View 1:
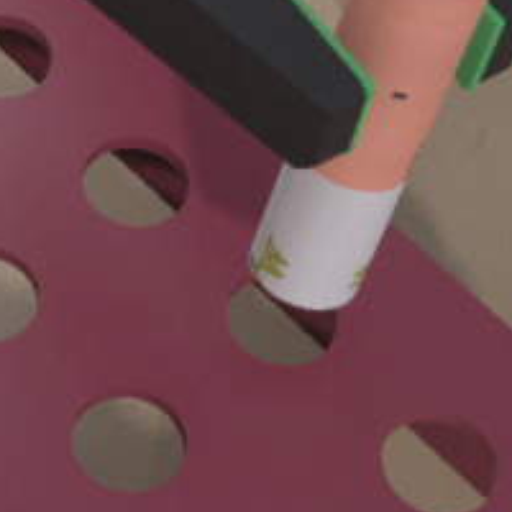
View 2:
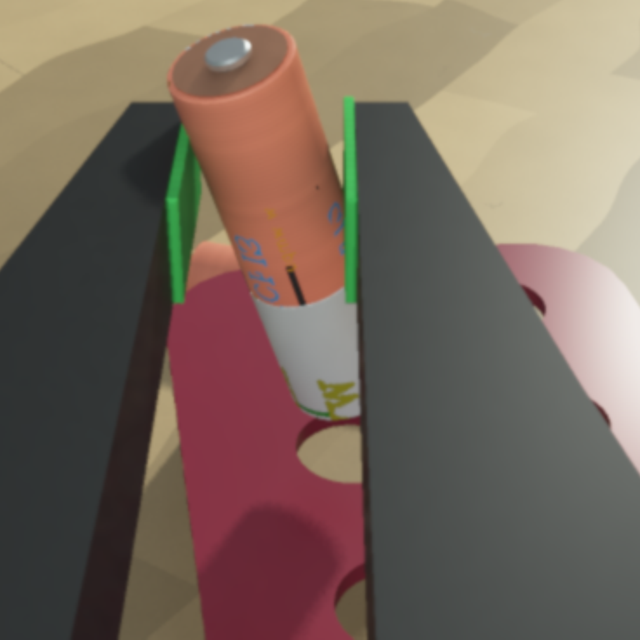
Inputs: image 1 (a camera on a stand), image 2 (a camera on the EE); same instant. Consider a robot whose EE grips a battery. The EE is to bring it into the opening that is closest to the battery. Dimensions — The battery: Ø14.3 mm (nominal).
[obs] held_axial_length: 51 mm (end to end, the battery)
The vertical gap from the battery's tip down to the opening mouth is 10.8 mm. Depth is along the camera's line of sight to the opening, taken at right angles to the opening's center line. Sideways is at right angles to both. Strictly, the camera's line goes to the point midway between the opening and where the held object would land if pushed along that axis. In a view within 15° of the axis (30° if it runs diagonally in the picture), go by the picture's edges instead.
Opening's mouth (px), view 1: [281, 316]
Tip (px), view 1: [302, 271]
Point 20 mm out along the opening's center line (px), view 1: [311, 236]
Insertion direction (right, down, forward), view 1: [-0.02, 0.48, 0.88]
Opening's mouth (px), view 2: [351, 444]
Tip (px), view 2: [345, 378]
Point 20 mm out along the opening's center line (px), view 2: [353, 318]
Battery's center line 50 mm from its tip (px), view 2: [229, 59]
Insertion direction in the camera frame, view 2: [0.00, 0.88, 0.48]
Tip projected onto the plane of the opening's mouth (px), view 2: [344, 445]
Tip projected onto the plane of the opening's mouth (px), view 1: [287, 313]

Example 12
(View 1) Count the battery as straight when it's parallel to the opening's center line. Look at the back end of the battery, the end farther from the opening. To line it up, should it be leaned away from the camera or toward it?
Toward it

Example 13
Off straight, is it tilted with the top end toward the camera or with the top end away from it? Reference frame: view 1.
Top away

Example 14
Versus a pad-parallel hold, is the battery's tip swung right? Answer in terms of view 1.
No

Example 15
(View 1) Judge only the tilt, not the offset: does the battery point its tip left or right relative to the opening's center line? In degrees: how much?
Left, 2 degrees

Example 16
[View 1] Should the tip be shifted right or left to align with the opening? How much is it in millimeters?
Left, 1 mm

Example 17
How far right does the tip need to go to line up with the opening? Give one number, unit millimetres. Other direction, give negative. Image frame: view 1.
-1

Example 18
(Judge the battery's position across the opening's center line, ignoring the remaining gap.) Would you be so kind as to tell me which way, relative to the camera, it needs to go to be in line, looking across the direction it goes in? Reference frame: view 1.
Toward the camera

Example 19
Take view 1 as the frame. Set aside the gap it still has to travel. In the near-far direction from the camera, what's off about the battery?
It's too far from the camera.

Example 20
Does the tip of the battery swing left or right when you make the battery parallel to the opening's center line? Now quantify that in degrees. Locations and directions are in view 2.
Left, 14 degrees

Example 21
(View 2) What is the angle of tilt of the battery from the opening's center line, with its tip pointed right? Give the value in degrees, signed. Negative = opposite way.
14
